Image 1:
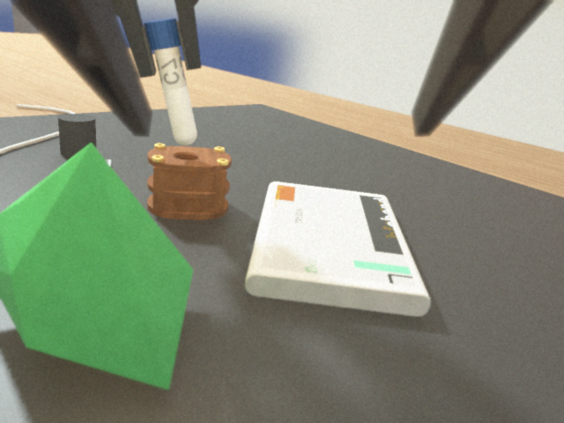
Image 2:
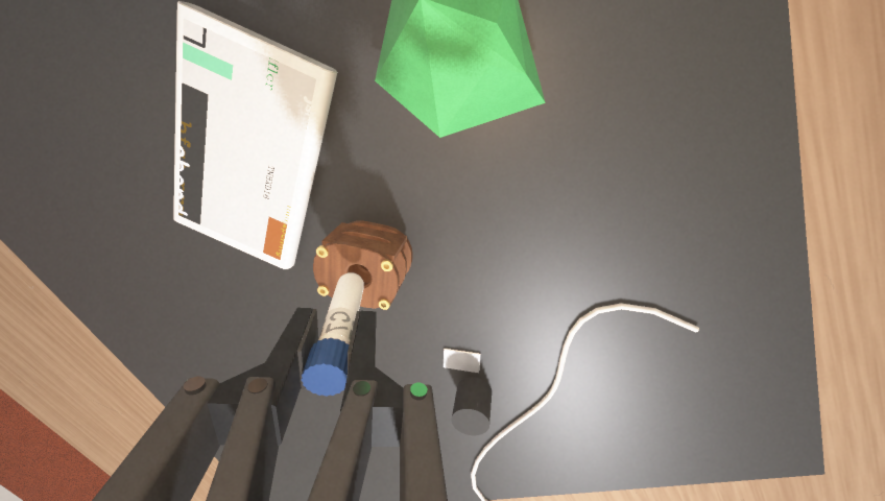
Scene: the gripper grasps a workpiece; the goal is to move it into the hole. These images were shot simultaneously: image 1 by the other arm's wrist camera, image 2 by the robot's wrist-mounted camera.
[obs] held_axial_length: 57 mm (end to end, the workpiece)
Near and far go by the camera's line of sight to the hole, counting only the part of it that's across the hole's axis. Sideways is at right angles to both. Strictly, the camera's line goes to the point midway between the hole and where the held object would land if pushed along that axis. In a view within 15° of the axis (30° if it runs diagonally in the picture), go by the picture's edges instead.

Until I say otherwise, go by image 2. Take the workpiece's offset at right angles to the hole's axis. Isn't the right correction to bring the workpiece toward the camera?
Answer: No
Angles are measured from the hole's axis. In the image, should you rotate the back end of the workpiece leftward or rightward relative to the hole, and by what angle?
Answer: Leftward, 12°
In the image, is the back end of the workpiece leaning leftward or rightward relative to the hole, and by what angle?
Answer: Rightward, 12°
